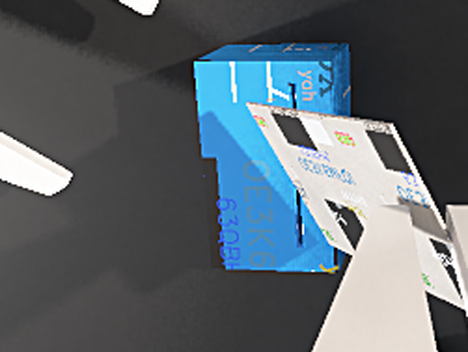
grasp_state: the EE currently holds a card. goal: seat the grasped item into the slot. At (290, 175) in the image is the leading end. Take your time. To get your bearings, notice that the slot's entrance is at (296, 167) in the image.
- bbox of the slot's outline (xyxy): [290, 86, 302, 243]
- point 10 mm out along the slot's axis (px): (289, 176)
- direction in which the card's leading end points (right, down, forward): [-0.48, -0.12, 0.87]
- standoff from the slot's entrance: 8.8 mm
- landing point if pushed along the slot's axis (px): (296, 167)
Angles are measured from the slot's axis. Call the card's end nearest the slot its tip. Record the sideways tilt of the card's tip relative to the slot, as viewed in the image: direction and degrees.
Left, 36°
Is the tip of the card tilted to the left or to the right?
The tip is tilted to the left.
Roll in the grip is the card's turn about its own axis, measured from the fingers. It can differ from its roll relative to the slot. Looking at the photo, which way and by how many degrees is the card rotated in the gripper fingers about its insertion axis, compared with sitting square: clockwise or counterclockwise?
counterclockwise, 32°
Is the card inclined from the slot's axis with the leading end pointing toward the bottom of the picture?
yes
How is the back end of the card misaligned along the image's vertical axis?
Tilted up
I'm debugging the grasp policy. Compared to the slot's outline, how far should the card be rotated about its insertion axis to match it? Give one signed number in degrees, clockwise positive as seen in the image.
28°
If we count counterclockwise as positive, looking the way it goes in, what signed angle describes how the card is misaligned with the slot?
28°
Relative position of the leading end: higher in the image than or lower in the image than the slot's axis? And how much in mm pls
0.0 mm
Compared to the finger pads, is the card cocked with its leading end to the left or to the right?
left
